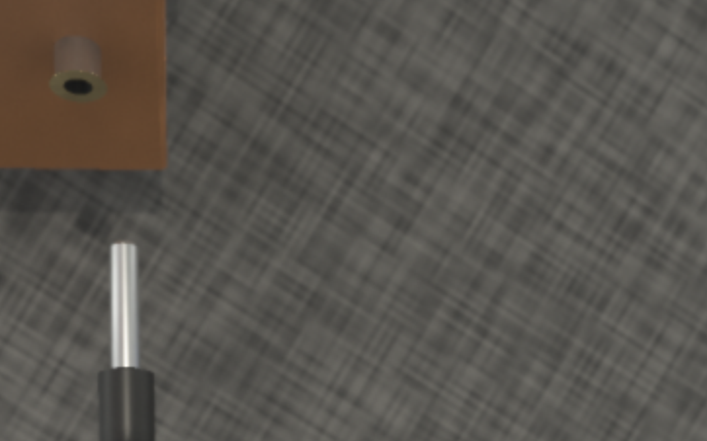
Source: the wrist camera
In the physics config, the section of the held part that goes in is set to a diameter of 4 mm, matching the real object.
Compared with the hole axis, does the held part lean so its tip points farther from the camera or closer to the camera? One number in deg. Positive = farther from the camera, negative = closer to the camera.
0
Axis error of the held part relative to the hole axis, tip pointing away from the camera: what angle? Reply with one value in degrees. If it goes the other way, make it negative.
0
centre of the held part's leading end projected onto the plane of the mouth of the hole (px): [121, 63]
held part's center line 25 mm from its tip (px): [127, 423]
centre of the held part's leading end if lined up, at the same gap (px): [81, 257]
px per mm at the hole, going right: 7.0
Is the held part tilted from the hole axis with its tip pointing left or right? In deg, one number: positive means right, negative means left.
0
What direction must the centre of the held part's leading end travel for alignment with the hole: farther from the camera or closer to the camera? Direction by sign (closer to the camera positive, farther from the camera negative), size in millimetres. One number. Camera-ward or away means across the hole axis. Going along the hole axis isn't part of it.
-6.5
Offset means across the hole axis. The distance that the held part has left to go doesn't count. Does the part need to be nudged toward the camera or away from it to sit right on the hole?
Away from it
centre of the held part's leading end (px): [124, 244]
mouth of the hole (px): [78, 86]
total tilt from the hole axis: 0°
